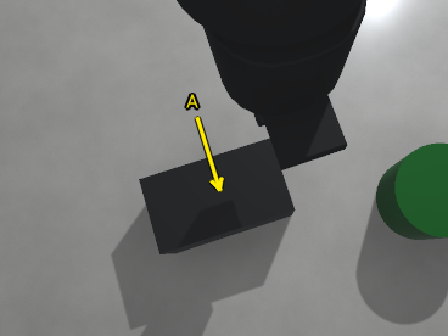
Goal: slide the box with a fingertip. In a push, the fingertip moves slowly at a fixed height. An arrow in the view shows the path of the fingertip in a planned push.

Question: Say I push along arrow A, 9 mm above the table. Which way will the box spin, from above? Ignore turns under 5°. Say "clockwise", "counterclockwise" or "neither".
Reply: neither
